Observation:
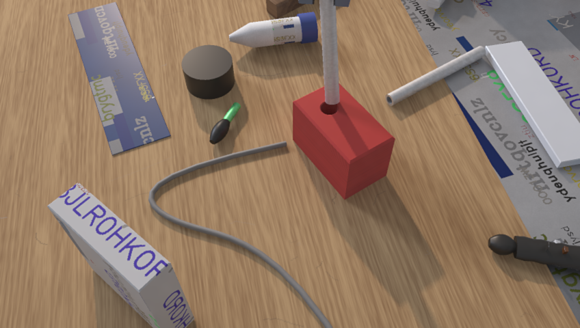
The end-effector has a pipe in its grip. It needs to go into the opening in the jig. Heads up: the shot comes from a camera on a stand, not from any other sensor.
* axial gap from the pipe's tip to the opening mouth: 1.5 mm
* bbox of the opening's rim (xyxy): [320, 101, 338, 114]

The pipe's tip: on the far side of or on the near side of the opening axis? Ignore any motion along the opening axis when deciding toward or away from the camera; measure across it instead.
far side
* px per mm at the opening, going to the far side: 1.2
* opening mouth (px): (329, 107)
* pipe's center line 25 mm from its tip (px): (330, 64)
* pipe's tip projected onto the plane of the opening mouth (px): (332, 102)

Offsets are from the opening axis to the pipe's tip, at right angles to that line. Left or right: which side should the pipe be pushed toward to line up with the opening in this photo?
left

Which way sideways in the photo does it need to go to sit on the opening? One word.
left
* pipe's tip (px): (332, 100)

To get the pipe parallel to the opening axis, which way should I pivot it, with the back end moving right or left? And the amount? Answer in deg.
6.6 degrees right

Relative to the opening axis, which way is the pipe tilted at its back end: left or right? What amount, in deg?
6.6 degrees left
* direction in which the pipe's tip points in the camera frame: [0.09, 0.80, 0.60]

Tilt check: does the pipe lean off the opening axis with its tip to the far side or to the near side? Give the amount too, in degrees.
16.3 degrees to the near side

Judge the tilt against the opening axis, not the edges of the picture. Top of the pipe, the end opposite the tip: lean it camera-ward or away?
Camera-ward
